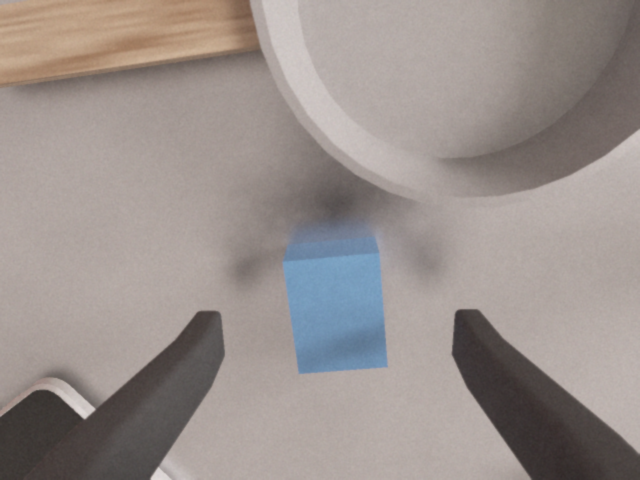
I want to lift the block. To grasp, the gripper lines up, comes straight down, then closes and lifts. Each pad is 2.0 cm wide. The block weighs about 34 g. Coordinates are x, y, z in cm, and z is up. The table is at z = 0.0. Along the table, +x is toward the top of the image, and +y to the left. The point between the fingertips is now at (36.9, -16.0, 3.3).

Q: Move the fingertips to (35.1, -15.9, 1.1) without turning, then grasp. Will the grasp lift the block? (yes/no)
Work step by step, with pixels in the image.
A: Open fingertips: (235, 346) and (434, 345)
Their height above the table: 1.1 cm
Way in: clear.
The fingers overlap it by 0.9 cm from their tips.
Width at the pads: 3.7 cm
Once gripped, the pads press on it head-on.
Weight: about 34 g
Center of mass: (337, 305), 1.9 cm horizontally from the middle of where it's gripped
The pads can hold that.
Answer: yes

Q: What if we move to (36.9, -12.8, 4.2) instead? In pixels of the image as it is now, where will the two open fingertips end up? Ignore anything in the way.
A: (128, 347) and (368, 346)

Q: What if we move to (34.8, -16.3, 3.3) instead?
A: (235, 382) and (457, 382)
